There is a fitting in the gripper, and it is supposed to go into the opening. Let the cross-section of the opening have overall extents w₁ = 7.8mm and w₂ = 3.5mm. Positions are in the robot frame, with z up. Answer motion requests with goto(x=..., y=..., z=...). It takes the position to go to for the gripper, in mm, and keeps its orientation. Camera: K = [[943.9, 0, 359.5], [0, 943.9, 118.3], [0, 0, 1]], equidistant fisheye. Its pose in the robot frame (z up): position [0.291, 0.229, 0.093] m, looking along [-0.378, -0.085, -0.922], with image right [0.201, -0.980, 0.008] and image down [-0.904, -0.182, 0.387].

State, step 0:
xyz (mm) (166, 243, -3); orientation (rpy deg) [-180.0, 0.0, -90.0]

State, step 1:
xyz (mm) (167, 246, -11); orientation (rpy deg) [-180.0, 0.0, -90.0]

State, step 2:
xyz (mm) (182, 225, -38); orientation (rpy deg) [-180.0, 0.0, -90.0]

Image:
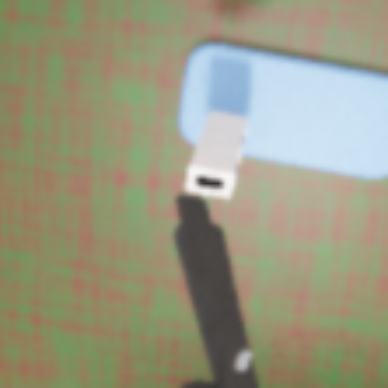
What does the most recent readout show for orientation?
[-180.0, 0.0, -90.0]

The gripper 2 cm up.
goto(x=182, y=225, z=-18)
